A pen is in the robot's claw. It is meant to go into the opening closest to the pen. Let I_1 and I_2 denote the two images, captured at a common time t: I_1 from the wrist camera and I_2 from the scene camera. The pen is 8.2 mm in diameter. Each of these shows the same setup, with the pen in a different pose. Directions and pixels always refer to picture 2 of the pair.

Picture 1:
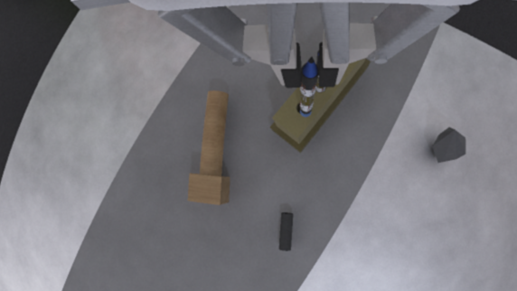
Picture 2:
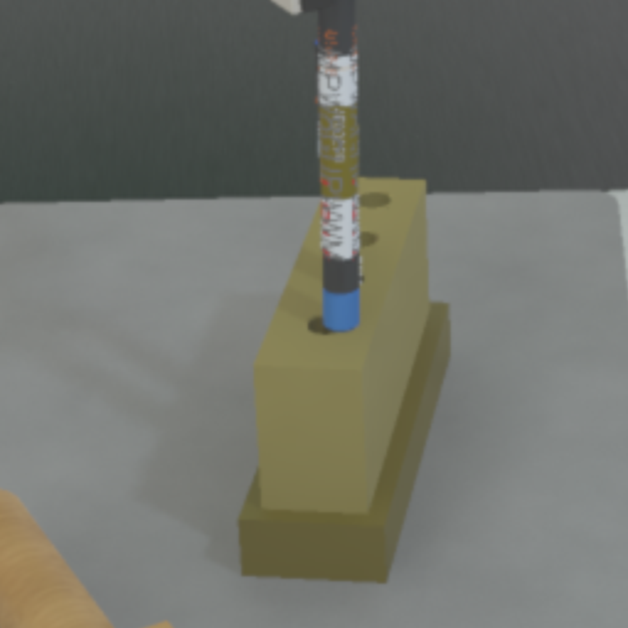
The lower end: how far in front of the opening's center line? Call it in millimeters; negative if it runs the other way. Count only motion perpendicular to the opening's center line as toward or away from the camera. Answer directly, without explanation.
+1.7
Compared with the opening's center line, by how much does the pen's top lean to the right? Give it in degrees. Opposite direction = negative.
+2
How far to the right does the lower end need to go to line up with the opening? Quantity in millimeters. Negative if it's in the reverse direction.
-3.3
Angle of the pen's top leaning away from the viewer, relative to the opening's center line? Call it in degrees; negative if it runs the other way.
+1
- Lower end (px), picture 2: (341, 325)
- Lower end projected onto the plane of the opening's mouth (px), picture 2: (341, 326)

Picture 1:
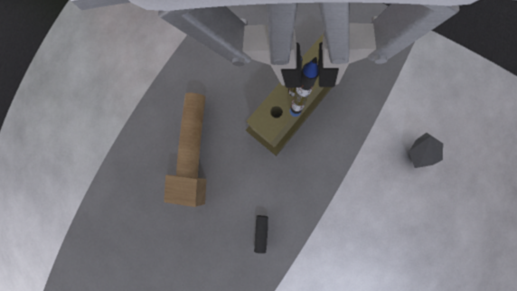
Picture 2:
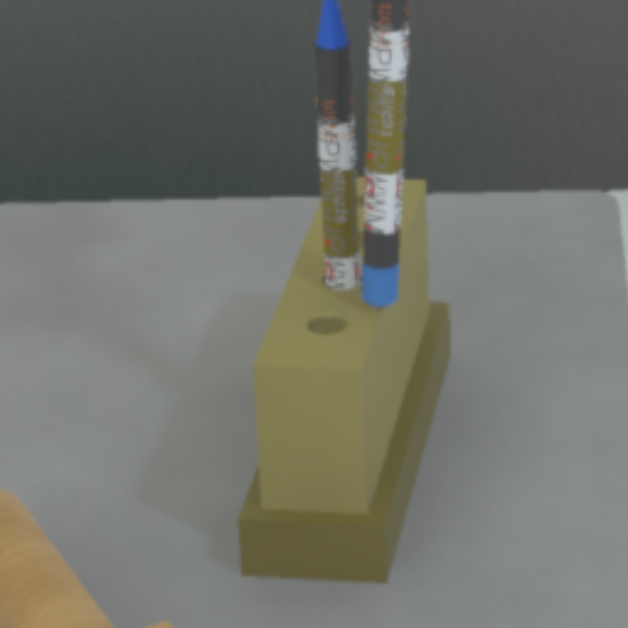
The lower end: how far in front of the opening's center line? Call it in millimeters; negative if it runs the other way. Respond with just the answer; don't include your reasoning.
-6.3
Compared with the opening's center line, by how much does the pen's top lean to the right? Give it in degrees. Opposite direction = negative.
+4
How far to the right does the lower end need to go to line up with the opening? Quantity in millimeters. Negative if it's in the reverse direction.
-11.9
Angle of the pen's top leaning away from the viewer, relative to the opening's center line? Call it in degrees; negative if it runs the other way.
+2
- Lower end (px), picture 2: (379, 300)
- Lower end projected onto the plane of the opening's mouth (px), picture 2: (379, 307)

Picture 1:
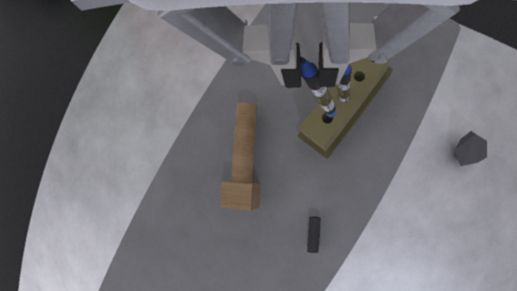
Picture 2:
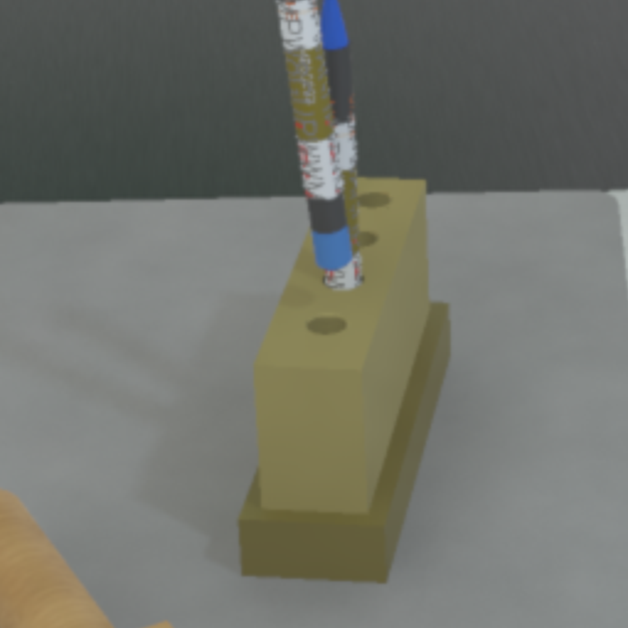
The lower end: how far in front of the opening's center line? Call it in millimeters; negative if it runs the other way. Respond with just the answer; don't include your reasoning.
-2.8
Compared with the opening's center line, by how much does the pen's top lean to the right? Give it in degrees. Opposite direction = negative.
-5
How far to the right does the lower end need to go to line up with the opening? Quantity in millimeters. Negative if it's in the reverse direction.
-2.4
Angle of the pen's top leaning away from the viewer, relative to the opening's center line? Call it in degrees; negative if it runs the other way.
-2
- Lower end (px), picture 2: (334, 263)
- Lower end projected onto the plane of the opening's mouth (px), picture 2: (337, 317)

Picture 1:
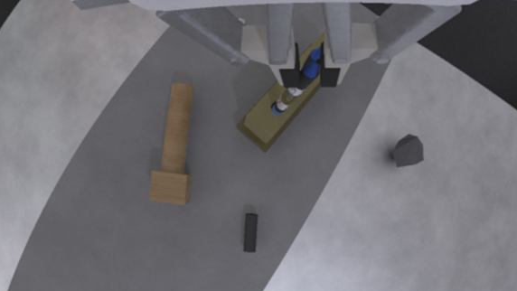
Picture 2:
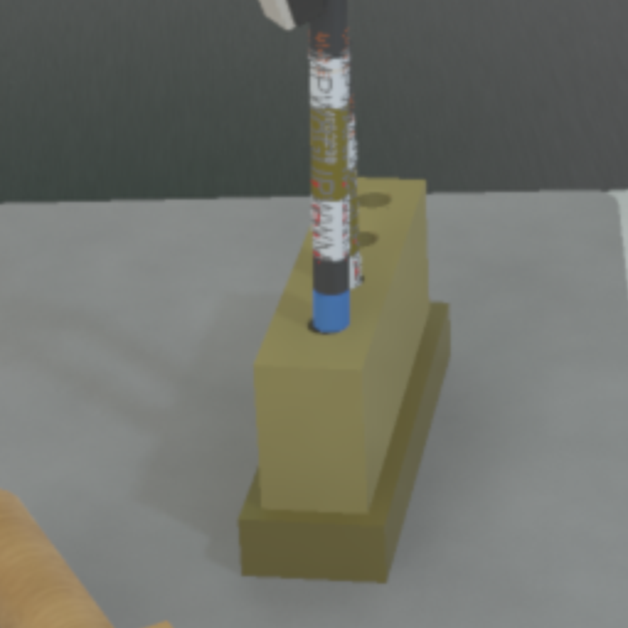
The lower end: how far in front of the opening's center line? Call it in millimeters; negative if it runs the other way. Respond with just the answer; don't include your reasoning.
+1.9
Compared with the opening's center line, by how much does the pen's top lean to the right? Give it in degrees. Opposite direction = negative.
+2
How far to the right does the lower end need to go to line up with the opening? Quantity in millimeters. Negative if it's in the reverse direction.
-1.1
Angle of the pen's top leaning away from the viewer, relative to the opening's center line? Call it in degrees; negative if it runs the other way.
0
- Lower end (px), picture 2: (331, 326)
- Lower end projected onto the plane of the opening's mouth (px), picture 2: (331, 327)

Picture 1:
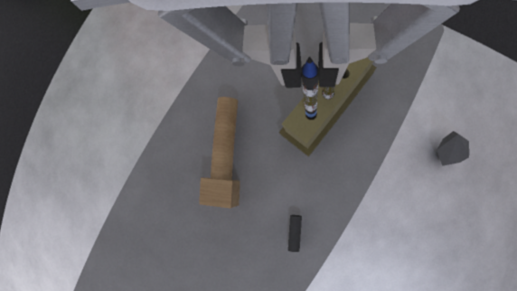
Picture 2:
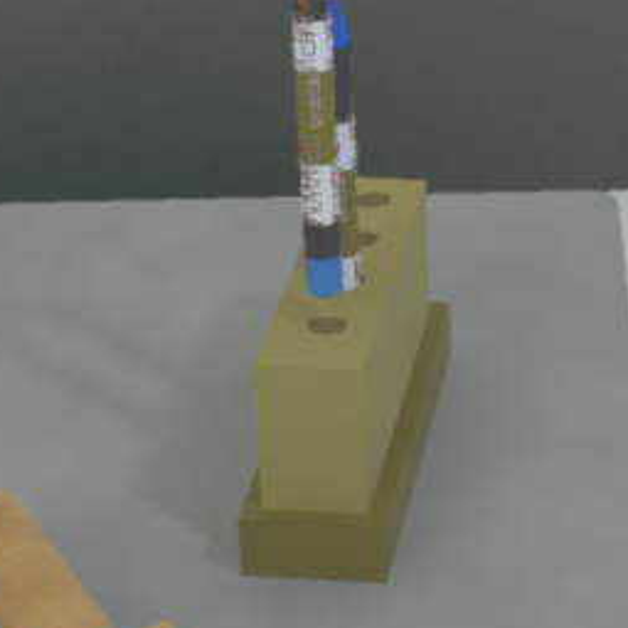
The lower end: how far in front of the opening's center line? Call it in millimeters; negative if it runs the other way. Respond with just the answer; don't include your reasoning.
+0.1
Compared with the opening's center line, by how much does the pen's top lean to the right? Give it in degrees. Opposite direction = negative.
0
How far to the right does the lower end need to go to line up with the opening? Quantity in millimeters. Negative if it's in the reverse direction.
+0.1
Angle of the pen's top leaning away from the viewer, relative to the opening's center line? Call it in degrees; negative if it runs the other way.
0
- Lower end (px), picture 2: (324, 291)
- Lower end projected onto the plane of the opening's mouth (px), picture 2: (326, 324)

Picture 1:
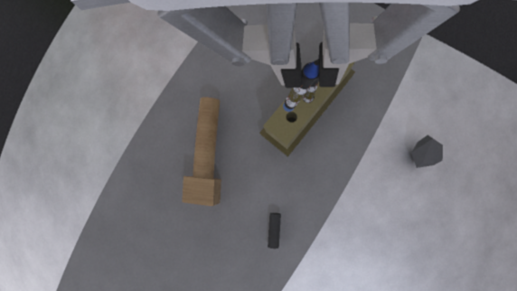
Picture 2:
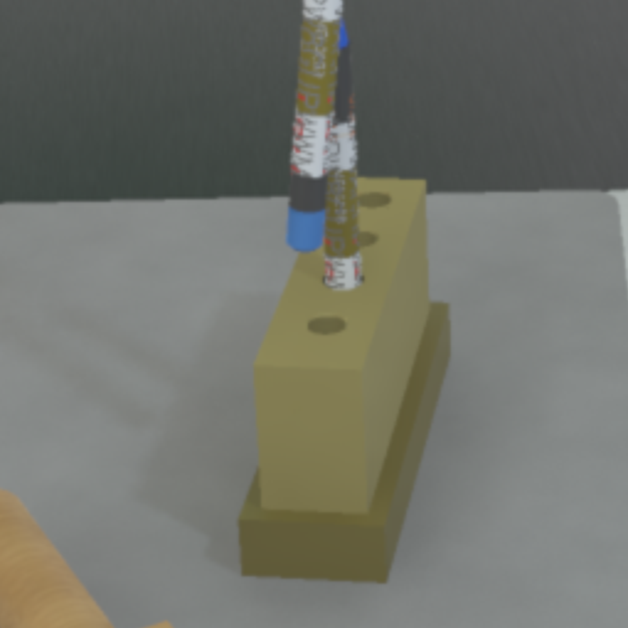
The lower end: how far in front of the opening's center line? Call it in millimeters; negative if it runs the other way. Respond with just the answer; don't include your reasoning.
-2.7
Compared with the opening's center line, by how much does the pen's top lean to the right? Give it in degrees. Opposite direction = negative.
+7
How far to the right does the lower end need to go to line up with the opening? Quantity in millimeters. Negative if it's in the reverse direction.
+4.2
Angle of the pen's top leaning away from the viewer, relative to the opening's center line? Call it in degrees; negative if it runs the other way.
+2
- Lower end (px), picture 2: (303, 246)
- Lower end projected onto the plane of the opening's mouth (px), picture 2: (307, 319)
